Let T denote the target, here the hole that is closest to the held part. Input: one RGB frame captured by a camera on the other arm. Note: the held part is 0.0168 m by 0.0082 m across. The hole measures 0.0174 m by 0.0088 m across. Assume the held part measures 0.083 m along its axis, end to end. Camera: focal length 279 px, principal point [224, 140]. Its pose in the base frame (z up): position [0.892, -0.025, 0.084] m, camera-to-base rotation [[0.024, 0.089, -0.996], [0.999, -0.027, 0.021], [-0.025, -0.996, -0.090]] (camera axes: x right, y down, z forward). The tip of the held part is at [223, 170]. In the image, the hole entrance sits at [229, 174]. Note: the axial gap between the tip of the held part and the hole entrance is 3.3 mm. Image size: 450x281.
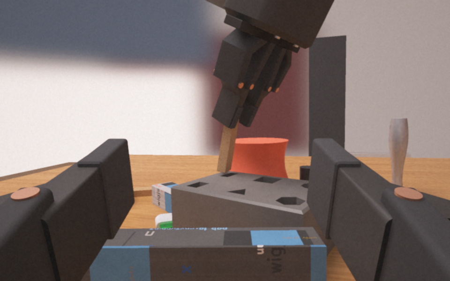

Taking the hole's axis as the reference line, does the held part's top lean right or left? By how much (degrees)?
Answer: right, 10°
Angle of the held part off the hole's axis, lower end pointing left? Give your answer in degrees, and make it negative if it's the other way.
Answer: 10
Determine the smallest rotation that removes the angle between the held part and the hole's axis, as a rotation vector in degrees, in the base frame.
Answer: [10, -3, 0]
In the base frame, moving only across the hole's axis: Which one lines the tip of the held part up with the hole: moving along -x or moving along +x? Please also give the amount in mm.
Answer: Can't tell exactly from this view: somewhere between 9.0 mm -x and 9.0 mm +x. I'd look again from closer, or from another side.
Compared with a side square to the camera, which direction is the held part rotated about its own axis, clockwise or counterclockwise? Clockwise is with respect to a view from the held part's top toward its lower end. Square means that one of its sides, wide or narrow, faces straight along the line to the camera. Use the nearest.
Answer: clockwise
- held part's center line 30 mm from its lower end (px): [228, 138]
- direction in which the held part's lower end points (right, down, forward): [-0.15, 0.98, 0.13]
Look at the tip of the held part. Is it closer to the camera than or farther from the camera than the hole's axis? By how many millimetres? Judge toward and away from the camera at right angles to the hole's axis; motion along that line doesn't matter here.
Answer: Unclear from this view: somewhere between 12.0 mm closer and 6.0 mm farther. A closer look or another angle would help.
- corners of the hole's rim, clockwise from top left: [219, 176], [231, 172], [238, 173], [227, 177]
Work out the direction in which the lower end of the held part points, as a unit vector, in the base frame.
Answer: [-0.05, -0.18, -0.98]
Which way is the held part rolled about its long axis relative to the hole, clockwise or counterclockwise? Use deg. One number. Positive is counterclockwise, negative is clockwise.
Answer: 17
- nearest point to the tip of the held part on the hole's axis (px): [229, 171]
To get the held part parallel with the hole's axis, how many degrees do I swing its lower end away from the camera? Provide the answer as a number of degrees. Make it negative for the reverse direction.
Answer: -2
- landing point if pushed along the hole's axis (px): [224, 174]
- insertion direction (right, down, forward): [0.02, 1.00, 0.09]
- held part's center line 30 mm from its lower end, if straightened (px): [223, 138]
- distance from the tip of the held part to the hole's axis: 6.4 mm
